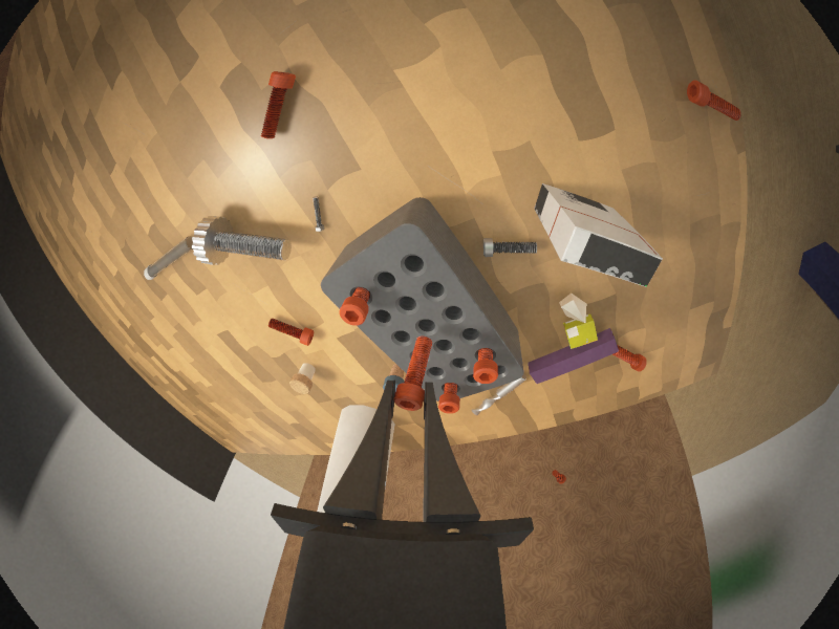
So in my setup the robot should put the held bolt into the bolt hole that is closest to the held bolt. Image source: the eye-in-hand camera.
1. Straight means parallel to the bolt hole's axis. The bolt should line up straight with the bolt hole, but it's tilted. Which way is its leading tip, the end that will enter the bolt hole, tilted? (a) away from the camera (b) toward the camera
b
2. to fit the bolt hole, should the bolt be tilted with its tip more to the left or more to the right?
left
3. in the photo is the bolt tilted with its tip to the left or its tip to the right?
right
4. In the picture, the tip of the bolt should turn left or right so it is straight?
left
